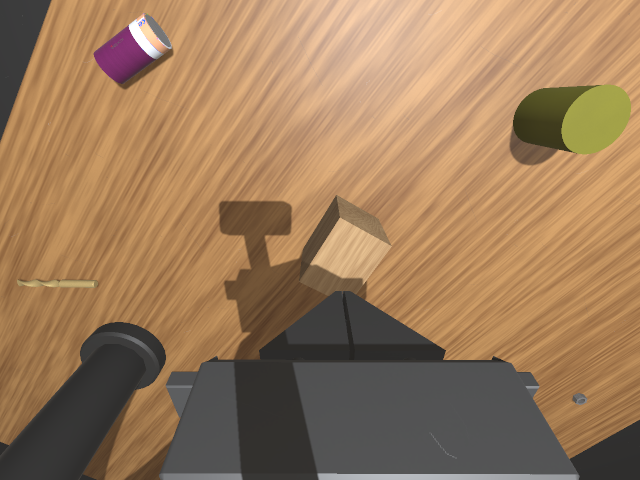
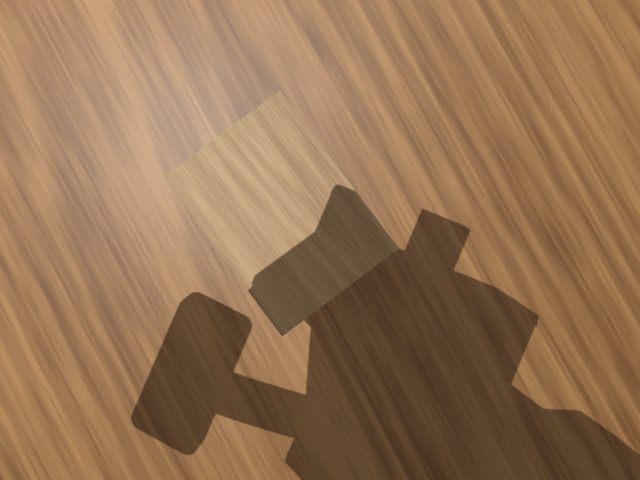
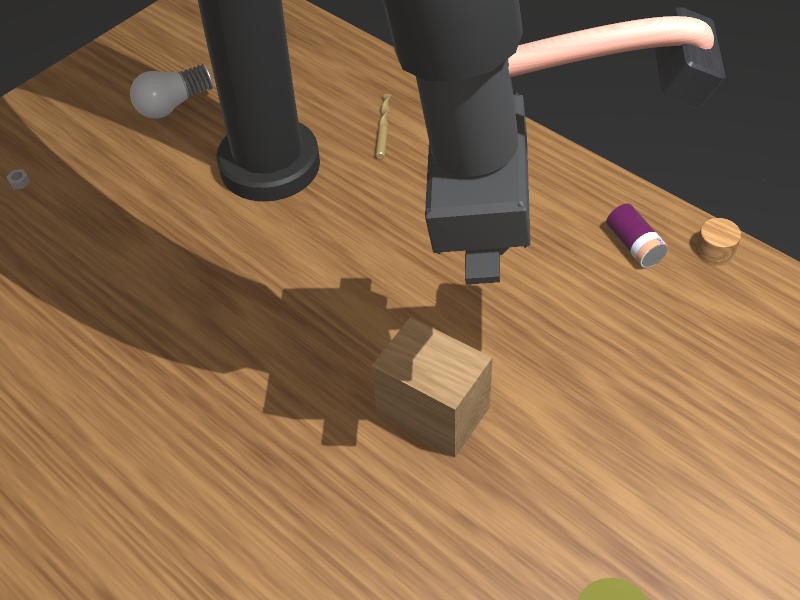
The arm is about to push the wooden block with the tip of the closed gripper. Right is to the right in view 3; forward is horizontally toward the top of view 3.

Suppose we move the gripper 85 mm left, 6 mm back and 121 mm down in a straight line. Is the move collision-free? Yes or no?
No
